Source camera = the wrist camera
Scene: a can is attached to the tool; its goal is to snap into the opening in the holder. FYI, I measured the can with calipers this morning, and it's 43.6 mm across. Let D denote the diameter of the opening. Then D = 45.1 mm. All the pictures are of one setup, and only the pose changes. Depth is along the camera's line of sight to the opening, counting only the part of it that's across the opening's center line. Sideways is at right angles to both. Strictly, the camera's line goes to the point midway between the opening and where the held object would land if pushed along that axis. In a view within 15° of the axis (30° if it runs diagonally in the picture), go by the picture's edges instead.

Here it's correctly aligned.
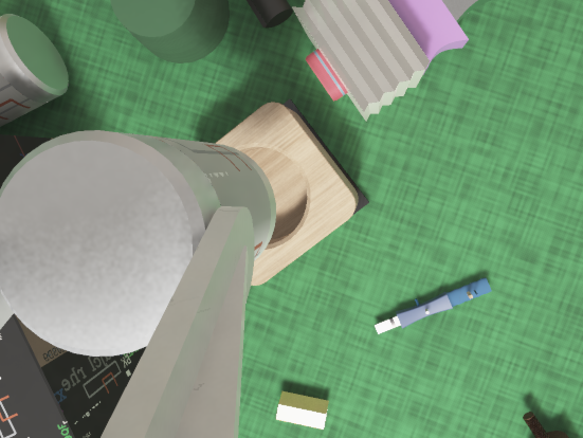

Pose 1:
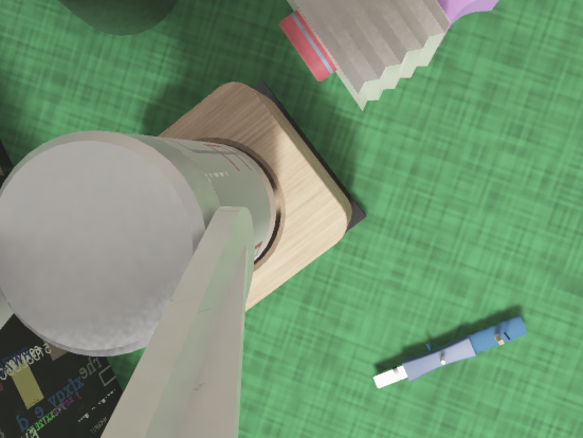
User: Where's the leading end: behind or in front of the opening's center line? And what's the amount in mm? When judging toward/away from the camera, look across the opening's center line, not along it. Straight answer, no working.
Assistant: 0.4 mm in front
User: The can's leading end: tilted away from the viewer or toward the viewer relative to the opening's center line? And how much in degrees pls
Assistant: 0°
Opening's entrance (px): (212, 211)
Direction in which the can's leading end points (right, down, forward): [0.08, -0.05, 1.00]

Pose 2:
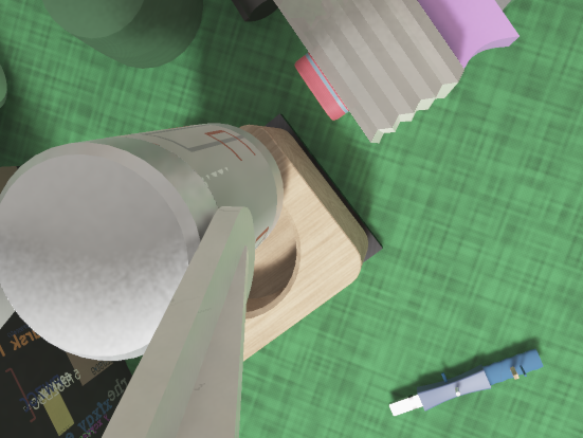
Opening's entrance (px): (230, 250)
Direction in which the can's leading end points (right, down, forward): [0.13, -0.17, 0.98]

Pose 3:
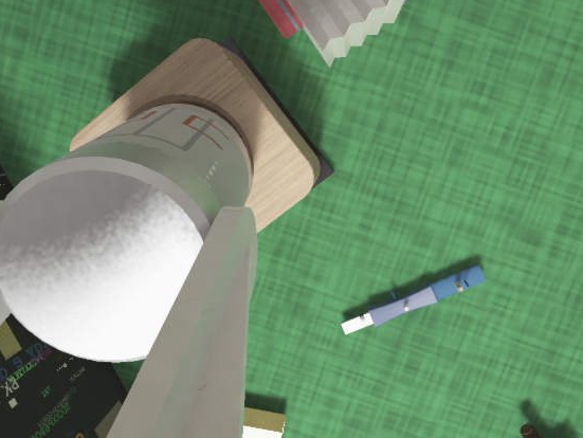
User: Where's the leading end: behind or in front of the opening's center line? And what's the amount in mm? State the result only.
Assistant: 2.8 mm in front
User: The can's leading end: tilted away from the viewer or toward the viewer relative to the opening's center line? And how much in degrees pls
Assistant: 3° away
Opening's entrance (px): (182, 167)
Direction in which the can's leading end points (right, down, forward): [-0.06, -0.29, 0.95]

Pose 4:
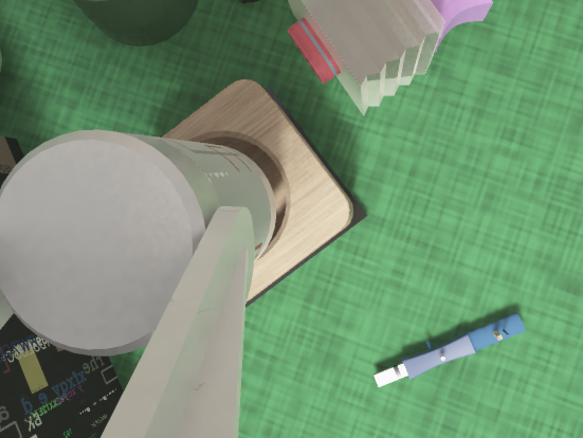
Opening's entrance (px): (221, 200)
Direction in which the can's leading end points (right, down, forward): [0.08, -0.04, 1.00]

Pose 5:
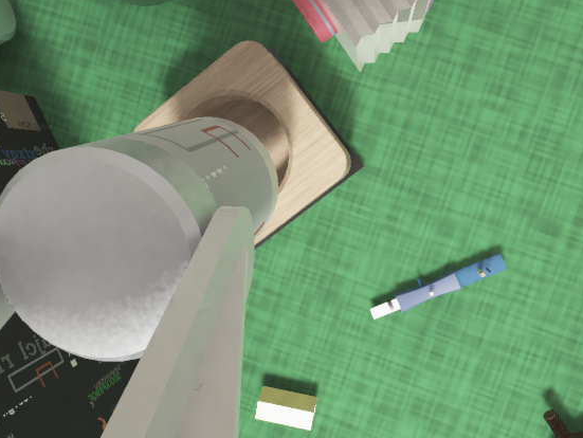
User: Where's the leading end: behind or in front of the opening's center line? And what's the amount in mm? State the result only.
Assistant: 2.4 mm in front
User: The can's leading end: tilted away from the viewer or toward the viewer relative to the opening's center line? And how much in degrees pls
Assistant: 1° toward
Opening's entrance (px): (229, 153)
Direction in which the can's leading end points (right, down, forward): [0.10, -0.21, 0.97]

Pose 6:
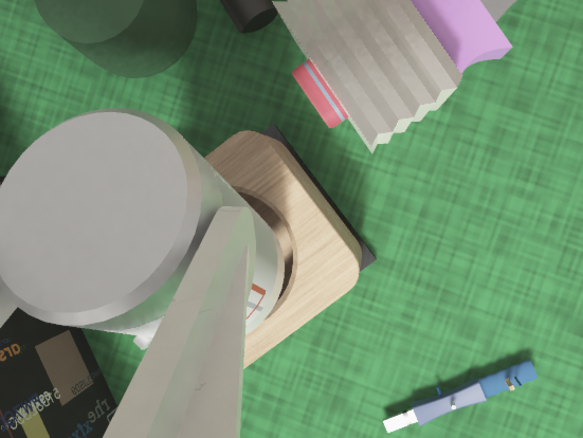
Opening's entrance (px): (225, 258)
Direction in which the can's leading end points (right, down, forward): [0.14, 0.34, 0.93]

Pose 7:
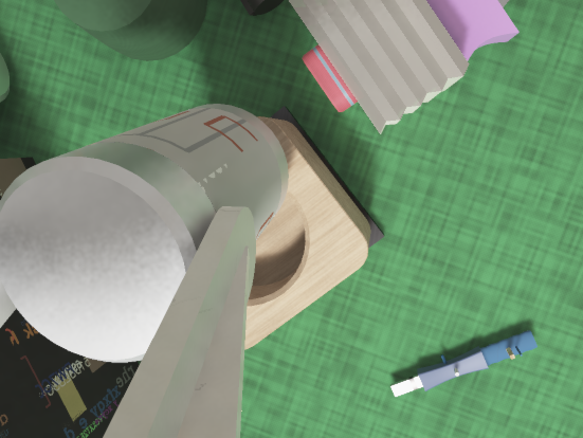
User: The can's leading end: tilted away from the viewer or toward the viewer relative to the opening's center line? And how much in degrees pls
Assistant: 8° toward
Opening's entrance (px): (241, 238)
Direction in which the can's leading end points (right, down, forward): [0.16, -0.29, 0.94]
